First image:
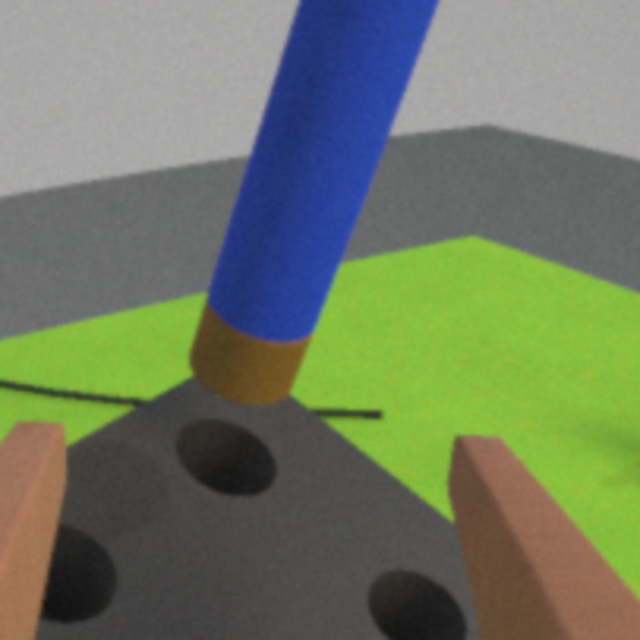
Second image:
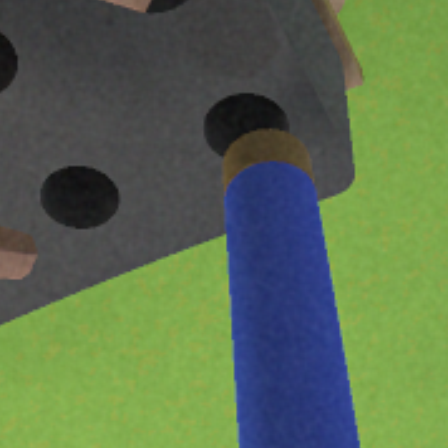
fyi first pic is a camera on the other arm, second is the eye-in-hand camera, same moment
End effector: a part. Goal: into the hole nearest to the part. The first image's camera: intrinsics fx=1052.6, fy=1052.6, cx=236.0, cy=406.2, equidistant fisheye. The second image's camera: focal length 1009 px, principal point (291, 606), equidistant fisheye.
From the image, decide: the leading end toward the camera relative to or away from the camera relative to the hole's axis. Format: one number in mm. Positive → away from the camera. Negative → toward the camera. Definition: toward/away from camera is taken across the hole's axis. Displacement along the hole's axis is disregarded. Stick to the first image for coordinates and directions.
+2
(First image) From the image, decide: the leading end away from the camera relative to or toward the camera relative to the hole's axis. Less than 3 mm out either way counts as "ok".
ok
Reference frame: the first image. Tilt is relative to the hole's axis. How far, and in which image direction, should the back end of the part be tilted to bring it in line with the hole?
5° to the right
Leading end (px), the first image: (239, 373)
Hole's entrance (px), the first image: (226, 456)
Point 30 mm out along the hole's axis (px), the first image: (290, 323)
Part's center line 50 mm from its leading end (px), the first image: (334, 99)
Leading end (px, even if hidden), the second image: (266, 163)
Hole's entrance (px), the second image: (246, 128)
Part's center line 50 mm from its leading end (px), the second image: (284, 320)
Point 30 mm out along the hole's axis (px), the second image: (243, 211)
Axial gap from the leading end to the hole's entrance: 16 mm
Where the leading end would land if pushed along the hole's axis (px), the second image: (266, 123)
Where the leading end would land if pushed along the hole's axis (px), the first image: (209, 439)
